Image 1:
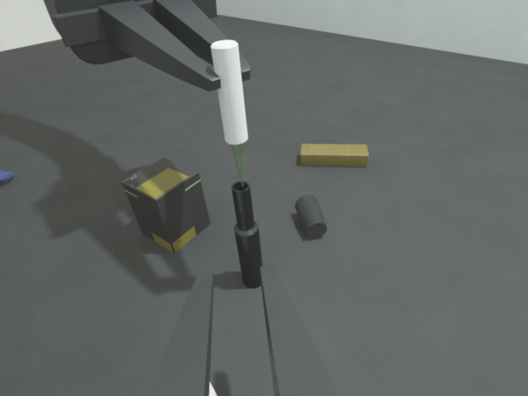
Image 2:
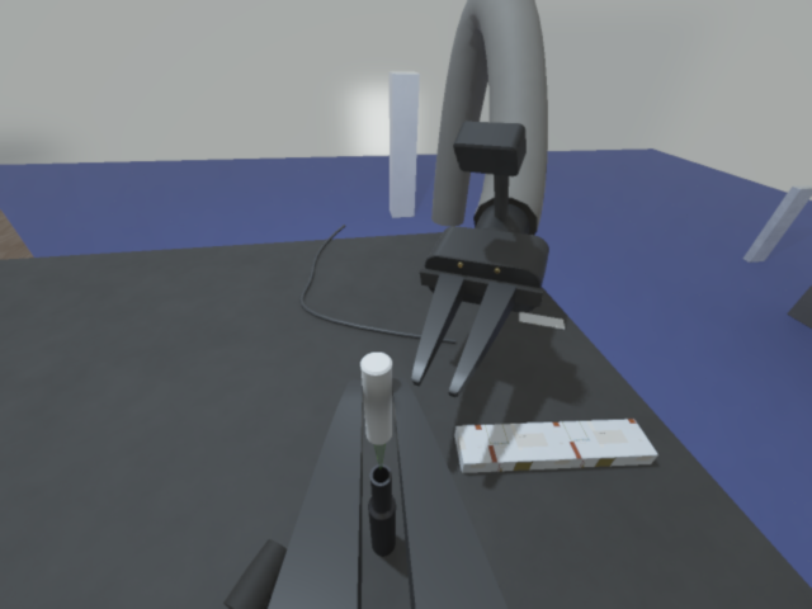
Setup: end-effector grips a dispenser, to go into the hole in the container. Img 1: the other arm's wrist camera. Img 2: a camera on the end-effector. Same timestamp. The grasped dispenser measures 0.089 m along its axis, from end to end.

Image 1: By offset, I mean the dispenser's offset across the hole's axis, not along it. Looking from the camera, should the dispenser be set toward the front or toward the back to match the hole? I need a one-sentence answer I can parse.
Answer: It should be set toward the back.
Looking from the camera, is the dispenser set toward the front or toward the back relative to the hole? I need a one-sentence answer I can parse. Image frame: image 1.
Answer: It is set toward the front.
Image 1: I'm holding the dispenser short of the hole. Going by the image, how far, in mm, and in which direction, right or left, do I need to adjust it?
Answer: 1.4 mm, left
